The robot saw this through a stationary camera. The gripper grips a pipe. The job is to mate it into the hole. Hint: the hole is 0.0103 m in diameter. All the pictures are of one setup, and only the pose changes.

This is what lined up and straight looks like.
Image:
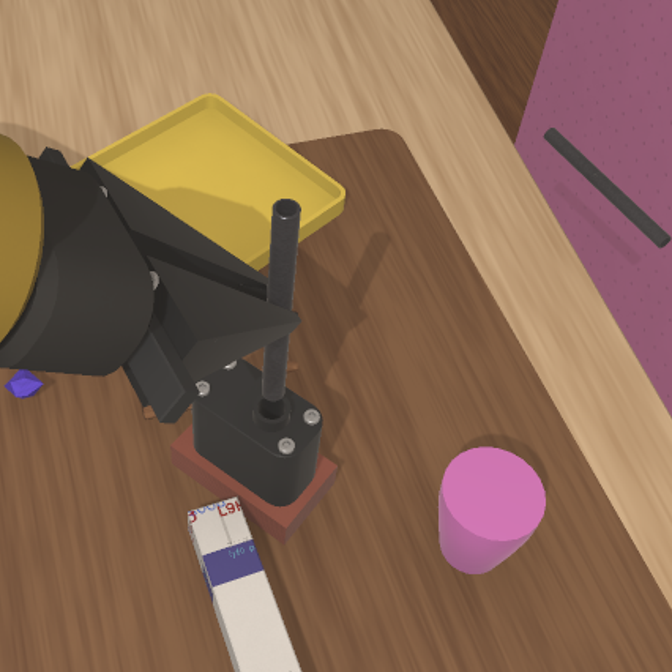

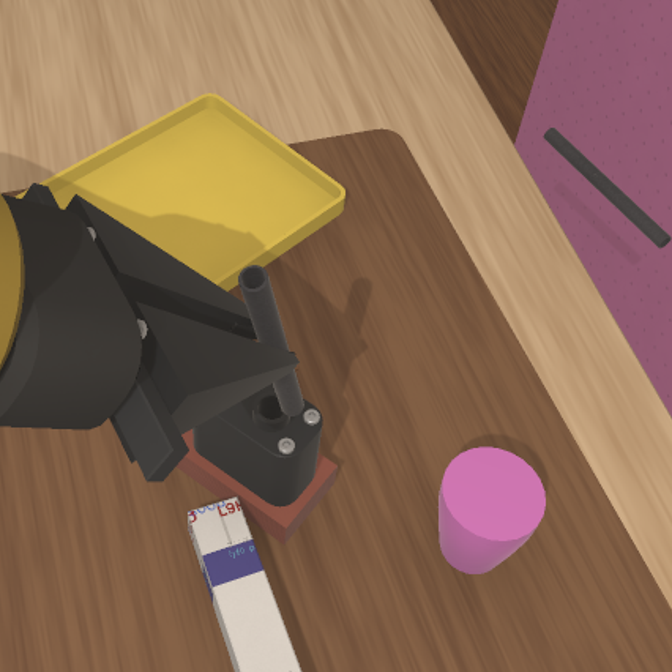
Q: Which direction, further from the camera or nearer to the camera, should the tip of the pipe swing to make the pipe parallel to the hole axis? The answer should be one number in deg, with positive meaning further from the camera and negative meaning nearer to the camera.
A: -12

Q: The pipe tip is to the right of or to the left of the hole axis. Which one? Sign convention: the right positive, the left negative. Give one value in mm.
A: 7.4

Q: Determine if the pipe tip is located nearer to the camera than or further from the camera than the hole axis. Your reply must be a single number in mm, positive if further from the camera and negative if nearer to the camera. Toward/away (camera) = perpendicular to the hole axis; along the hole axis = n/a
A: -6.6

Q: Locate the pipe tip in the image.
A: (292, 405)

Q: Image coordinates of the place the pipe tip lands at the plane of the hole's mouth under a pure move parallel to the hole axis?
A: (290, 424)

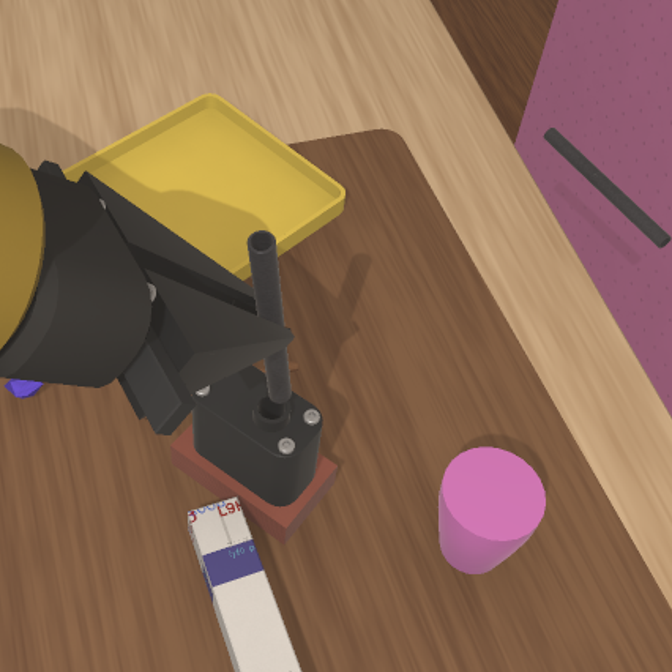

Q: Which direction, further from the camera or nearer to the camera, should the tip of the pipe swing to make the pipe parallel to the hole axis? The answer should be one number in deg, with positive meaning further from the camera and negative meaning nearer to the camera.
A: -7

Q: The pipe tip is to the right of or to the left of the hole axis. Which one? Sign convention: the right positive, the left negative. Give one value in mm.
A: 2.6

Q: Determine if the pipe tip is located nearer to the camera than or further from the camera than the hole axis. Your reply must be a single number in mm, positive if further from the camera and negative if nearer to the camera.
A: 2.8

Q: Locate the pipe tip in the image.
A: (280, 393)

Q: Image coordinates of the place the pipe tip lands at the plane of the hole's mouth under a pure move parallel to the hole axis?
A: (279, 401)

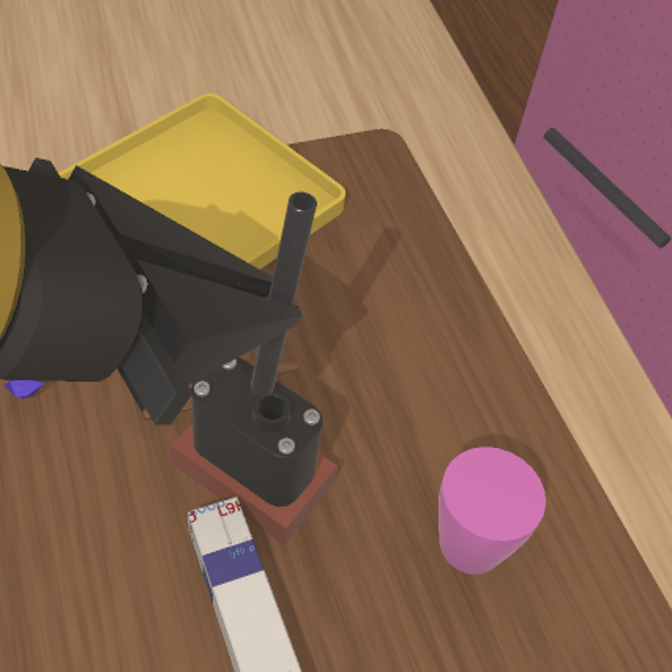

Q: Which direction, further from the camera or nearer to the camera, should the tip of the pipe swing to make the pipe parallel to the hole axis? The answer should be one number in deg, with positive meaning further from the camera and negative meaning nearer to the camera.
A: 1

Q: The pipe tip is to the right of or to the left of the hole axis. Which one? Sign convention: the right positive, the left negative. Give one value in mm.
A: -4.1

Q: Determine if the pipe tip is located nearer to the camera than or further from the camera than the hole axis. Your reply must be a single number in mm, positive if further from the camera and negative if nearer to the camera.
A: 0.8

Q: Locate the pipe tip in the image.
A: (262, 386)

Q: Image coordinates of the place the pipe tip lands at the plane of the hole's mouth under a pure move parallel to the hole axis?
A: (261, 404)

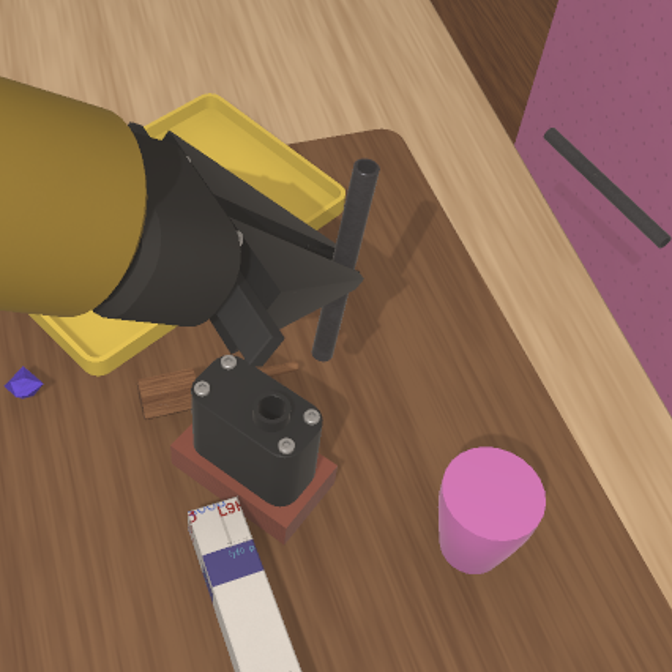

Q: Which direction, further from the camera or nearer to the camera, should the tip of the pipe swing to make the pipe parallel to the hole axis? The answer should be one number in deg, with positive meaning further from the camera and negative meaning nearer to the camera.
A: 3

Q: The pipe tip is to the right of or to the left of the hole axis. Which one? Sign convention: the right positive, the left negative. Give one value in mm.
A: 16.9

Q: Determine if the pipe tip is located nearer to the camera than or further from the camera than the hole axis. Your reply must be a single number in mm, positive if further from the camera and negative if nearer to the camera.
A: 25.7

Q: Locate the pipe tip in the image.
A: (322, 353)

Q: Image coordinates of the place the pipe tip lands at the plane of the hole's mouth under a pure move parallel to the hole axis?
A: (321, 356)

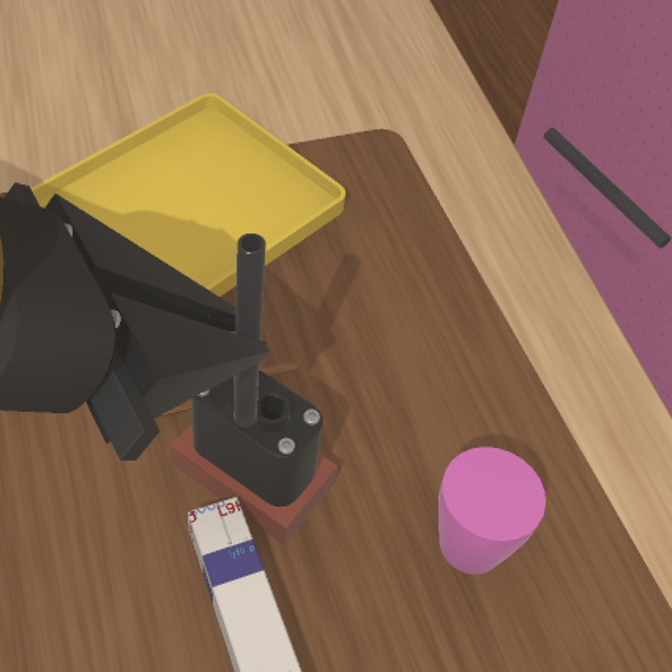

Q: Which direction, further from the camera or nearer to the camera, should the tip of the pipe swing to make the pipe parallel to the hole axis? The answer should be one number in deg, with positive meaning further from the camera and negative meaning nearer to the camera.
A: 0

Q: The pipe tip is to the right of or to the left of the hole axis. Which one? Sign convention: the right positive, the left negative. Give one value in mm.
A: -9.7

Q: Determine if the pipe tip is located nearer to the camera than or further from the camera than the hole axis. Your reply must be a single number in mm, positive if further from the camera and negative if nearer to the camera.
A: -5.1

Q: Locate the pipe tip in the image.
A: (245, 417)

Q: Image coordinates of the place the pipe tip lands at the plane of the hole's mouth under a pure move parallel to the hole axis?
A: (245, 417)

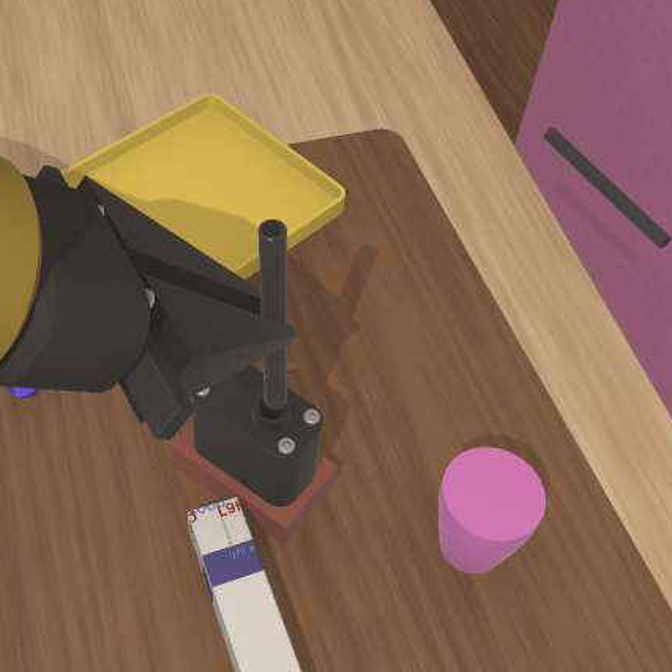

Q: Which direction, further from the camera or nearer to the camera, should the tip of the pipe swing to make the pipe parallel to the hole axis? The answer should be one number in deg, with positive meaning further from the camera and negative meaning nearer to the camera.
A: -2

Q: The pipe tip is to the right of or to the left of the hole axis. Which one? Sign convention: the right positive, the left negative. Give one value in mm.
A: 1.3

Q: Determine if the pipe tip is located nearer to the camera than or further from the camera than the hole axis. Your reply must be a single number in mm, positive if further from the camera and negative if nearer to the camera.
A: 0.8

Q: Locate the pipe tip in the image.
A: (275, 399)

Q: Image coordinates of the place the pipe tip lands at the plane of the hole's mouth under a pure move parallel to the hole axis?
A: (275, 405)

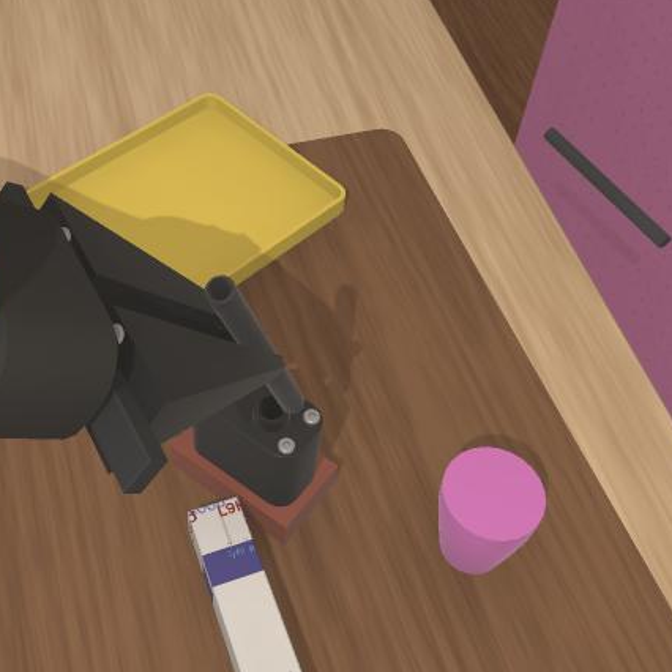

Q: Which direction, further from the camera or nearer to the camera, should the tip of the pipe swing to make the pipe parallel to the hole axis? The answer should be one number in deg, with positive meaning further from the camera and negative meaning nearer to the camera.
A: -16

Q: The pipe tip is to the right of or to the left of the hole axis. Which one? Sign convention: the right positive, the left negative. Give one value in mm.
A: 7.4

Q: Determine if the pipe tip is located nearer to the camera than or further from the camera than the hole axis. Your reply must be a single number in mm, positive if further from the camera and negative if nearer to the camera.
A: -11.1

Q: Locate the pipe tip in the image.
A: (292, 402)

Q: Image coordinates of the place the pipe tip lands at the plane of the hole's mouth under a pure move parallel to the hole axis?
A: (289, 434)
